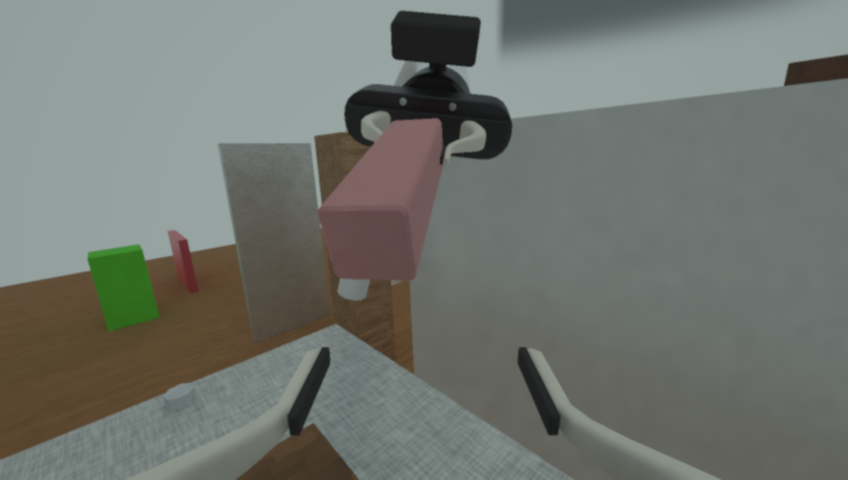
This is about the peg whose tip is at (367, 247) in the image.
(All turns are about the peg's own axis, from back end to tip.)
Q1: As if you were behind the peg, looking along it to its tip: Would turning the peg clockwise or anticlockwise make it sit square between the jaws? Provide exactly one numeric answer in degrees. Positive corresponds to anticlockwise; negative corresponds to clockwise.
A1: 9
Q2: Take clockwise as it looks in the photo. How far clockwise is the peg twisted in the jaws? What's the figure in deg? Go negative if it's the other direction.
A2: -9
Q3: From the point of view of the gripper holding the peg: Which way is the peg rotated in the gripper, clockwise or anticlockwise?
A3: Clockwise
